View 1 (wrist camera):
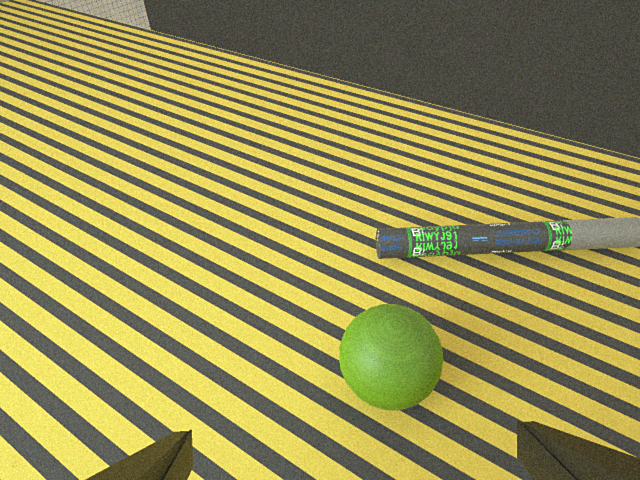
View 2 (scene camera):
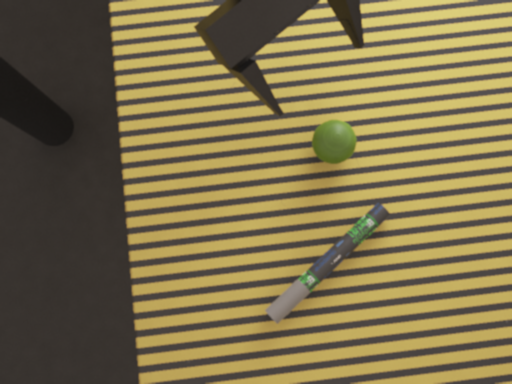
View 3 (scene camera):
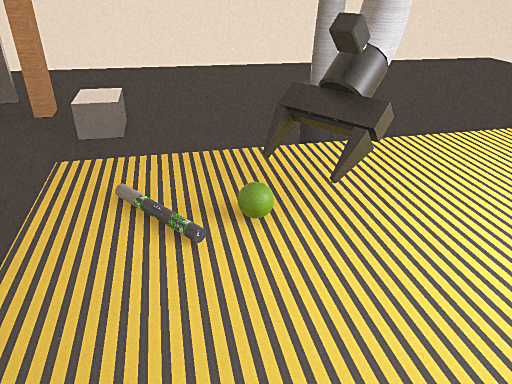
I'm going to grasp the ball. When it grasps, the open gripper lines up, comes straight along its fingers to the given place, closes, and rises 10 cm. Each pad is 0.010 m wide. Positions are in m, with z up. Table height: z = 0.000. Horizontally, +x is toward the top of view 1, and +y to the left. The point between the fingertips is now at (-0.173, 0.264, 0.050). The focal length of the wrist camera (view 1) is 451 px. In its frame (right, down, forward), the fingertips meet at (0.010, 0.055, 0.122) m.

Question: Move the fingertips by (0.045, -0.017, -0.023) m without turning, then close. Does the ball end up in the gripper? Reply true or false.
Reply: true

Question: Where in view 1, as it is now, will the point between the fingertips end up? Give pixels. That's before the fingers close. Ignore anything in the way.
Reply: (391, 347)

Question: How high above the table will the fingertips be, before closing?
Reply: 0.027 m

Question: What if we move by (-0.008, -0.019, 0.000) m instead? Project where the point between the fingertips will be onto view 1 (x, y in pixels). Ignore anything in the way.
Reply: (432, 474)

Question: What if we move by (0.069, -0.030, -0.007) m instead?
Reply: (421, 272)

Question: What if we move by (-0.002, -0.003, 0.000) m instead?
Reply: (367, 450)

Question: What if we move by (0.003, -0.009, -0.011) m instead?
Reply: (383, 447)

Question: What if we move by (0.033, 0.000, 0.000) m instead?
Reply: (349, 339)

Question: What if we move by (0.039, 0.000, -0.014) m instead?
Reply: (347, 347)

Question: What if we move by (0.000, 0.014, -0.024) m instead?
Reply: (305, 476)
